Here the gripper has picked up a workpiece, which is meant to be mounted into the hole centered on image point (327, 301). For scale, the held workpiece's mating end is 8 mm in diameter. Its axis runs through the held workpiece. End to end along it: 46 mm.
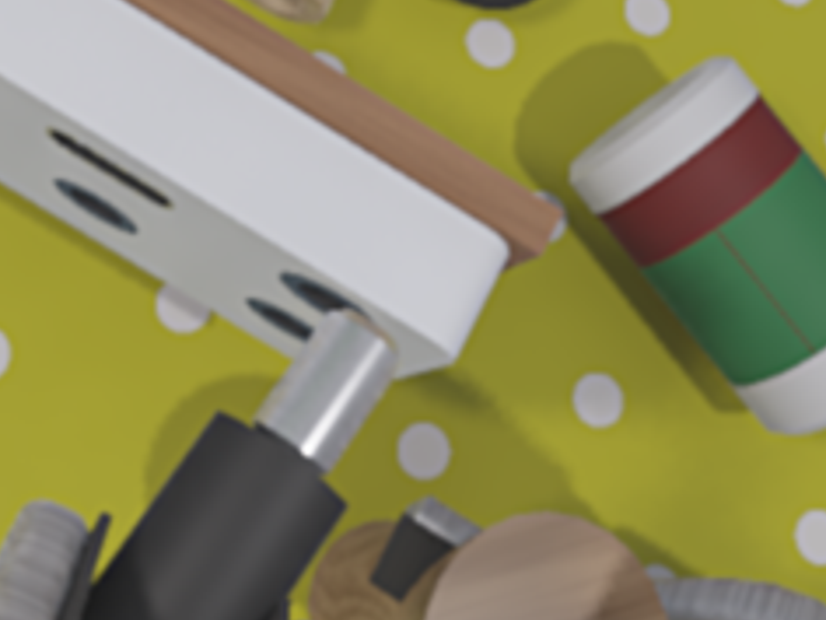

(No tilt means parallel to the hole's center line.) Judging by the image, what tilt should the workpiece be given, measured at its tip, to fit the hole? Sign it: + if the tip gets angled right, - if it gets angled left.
-6°

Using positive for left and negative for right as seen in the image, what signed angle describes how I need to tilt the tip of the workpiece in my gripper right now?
6°

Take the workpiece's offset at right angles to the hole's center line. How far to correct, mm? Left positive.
5.3 mm

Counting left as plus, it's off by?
-5.3 mm

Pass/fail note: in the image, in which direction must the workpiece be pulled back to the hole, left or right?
Left

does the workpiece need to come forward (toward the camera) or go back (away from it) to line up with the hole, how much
back, 42.2 mm
